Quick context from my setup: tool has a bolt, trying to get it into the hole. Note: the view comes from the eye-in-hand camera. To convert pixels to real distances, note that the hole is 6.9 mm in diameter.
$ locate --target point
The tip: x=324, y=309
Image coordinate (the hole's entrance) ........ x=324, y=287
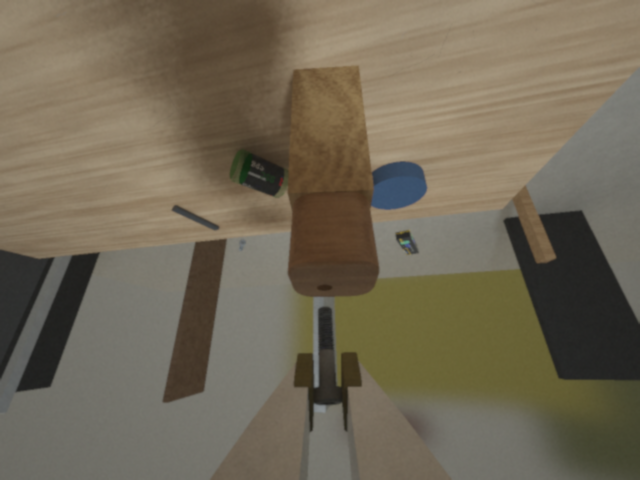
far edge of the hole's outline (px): x=324, y=290
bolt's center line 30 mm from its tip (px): x=328, y=398
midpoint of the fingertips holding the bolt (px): x=327, y=371
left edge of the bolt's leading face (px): x=317, y=309
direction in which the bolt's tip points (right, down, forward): [-0.03, -0.74, 0.67]
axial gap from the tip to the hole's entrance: 9 mm
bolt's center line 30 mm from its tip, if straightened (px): x=326, y=399
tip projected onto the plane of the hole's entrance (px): x=324, y=287
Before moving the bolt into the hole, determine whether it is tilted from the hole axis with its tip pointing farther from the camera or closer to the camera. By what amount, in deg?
farther, 9°
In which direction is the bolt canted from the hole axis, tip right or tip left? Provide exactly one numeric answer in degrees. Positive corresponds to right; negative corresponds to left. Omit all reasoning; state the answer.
-1
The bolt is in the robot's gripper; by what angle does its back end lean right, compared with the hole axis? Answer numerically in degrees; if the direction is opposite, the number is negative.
+1
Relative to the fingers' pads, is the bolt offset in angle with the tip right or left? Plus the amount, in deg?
left, 1°
